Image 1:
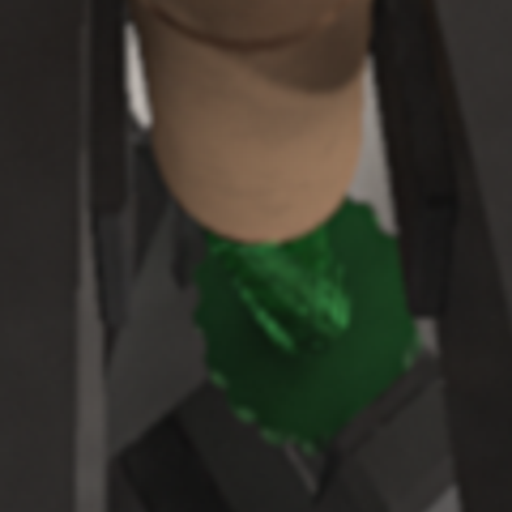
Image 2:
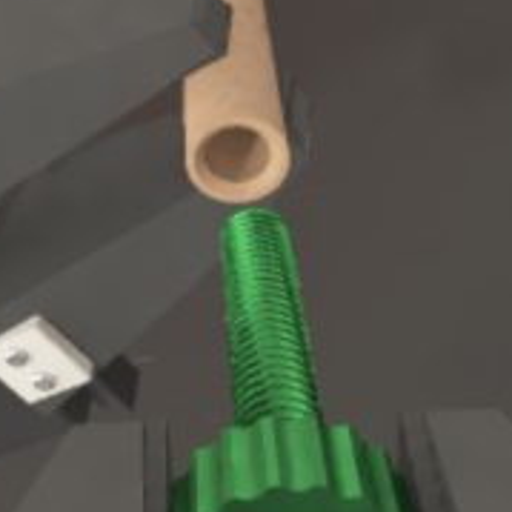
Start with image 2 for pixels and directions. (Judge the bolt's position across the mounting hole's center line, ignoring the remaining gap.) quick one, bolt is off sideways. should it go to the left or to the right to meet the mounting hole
to the left
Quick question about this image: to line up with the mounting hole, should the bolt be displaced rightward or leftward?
It should be displaced leftward.
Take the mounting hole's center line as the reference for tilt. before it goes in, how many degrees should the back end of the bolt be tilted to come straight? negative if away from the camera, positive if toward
-6.9°
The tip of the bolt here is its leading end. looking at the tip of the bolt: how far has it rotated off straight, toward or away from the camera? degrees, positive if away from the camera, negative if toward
+6.9°
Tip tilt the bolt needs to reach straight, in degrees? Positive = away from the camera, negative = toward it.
-6.9°
